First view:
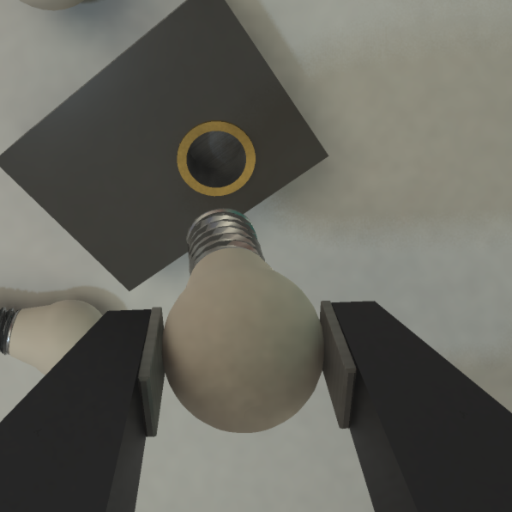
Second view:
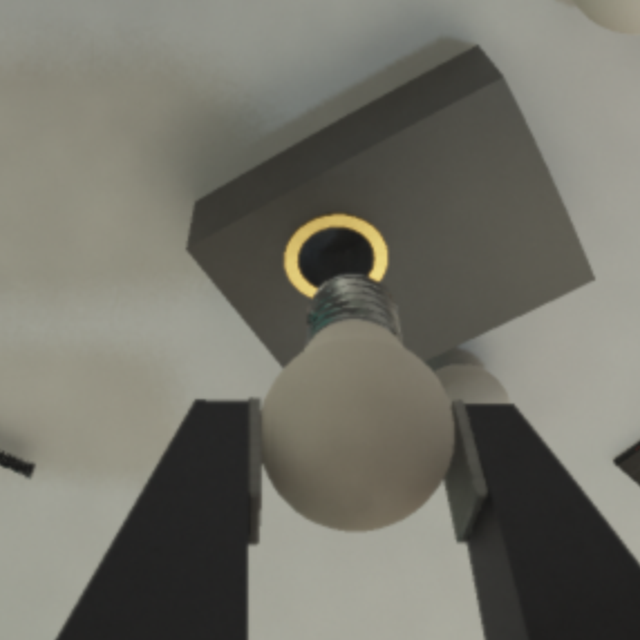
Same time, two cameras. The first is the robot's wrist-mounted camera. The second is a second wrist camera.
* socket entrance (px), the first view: (216, 160)
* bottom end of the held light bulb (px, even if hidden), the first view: (220, 236)
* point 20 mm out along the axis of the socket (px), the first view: (219, 186)
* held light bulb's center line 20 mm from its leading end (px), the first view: (231, 289)
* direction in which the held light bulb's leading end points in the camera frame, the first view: [-0.13, -0.52, 0.84]
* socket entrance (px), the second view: (336, 260)
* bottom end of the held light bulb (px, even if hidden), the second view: (352, 311)
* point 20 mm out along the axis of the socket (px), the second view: (342, 312)
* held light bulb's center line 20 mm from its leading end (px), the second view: (354, 373)
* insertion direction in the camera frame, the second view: [0.04, -0.61, 0.79]
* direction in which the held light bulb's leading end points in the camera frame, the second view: [0.10, -0.53, 0.84]
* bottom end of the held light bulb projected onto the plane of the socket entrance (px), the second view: (340, 227)
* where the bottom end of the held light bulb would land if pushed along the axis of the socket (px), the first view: (216, 186)

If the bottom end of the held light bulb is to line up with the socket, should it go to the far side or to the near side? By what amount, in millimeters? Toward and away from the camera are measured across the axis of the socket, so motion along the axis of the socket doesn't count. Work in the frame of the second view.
far side, 8 mm

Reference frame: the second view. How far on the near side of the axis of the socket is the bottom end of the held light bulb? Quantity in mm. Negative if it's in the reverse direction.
8

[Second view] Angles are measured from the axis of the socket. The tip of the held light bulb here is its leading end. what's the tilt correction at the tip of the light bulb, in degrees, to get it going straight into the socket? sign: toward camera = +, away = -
+6°

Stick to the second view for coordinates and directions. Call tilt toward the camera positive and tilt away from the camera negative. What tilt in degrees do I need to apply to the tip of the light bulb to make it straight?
+6°

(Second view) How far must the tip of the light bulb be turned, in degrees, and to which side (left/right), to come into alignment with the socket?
3 degrees, left

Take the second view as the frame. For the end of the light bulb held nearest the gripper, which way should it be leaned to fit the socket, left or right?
right
